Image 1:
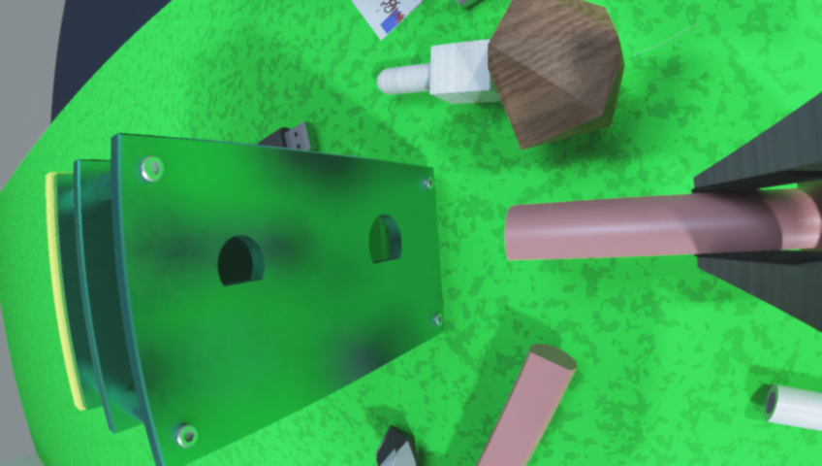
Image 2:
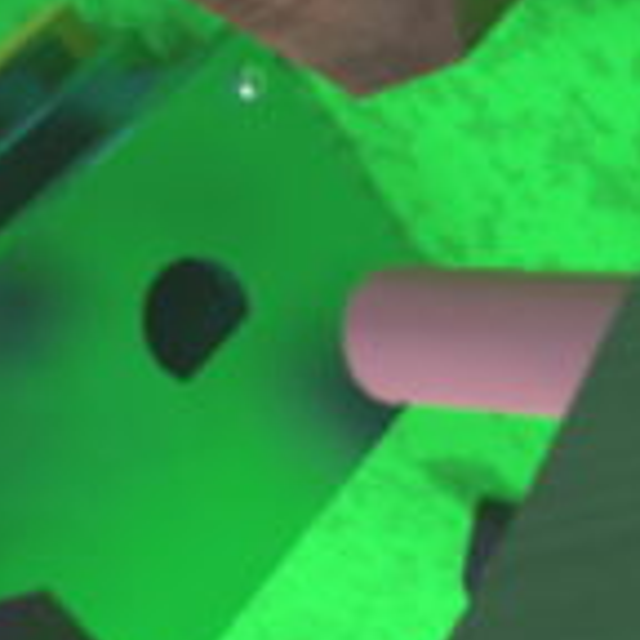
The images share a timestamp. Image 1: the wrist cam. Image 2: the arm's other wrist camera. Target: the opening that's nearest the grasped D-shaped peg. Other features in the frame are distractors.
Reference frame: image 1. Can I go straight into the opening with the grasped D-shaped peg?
Not yet. Roll the grasped D-shaped peg 3° anticlockwise, as seen from its back end. Then push it straight in.
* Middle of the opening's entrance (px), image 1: x=386, y=243
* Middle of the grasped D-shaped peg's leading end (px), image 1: x=515, y=238
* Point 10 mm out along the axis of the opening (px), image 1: x=420, y=242
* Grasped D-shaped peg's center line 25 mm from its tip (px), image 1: x=627, y=233
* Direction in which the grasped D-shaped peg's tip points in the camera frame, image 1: [-0.86, 0.05, 0.51]
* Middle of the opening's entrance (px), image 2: x=198, y=320
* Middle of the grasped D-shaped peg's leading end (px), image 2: x=398, y=333
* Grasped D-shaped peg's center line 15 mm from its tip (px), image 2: x=498, y=340
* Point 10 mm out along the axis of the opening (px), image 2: x=252, y=324
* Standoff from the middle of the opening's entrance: 34 mm
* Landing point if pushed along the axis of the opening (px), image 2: x=199, y=320
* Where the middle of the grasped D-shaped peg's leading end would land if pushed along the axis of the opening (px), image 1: x=386, y=244

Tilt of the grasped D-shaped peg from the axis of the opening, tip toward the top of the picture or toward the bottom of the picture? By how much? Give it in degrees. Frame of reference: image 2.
0°
